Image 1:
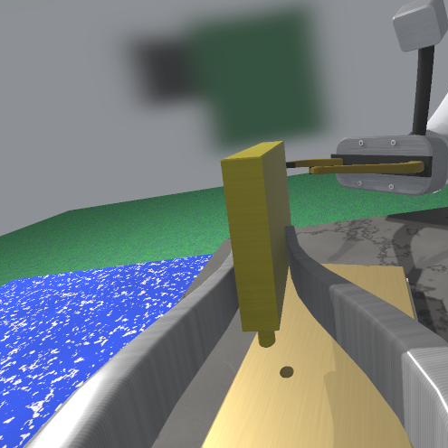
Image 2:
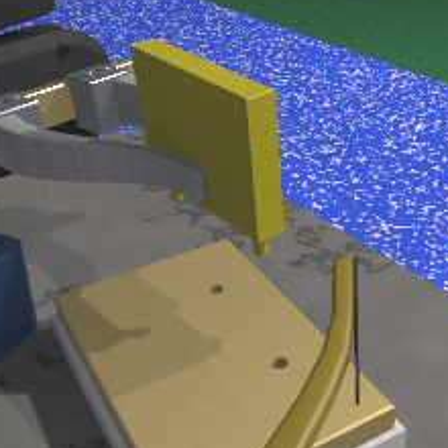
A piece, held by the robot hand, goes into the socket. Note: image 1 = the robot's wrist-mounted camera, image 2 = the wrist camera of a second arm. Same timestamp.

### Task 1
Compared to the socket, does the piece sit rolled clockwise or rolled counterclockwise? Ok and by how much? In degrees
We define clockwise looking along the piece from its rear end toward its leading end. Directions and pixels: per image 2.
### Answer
10° counterclockwise
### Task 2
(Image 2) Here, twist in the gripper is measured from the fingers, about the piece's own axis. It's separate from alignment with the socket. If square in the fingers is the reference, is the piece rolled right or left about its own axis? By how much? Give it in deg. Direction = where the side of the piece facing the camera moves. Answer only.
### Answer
9° left
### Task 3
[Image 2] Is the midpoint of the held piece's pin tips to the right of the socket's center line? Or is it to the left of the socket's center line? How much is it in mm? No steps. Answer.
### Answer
5.2 mm left
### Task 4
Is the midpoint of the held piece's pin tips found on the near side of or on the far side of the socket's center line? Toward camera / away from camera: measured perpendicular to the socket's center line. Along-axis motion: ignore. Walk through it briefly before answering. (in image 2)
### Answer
Image 2: leading end at x=217, y=223, socket at x=245, y=323
Image 1: leading end at x=276, y=295, socket at x=300, y=327
Let g be the gap along the axis, d the offset away from image 2's camera, and s the offset to the right in image 2
s ≈ -5.2 mm
In image 2 it looks 34.6 mm out along the axis: 0.78 g + 0.62 d + 0.01 s = 34.6
In image 1 it looks 11.3 mm out along the axis: 0.78 g - 0.5 d + 0.38 s = 11.3
Solving: g = 29.3 mm, d = 19.1 mm
So: Far side
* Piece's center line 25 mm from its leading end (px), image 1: x=270, y=231
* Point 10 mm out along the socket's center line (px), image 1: x=298, y=307
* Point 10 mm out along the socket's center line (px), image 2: x=242, y=300
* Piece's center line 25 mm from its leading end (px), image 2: x=208, y=156
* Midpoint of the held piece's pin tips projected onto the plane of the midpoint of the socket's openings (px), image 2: x=226, y=293
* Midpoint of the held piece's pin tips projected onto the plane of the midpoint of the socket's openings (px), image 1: x=284, y=362
